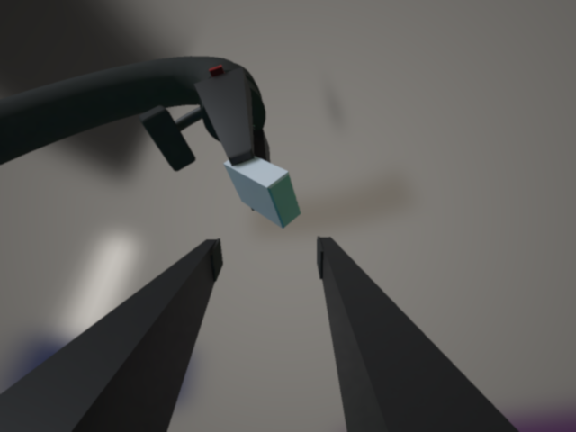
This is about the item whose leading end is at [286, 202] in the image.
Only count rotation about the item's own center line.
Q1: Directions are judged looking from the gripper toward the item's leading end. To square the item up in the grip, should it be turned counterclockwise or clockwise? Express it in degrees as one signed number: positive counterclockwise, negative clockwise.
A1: 0.0
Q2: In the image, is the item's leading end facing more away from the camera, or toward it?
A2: toward
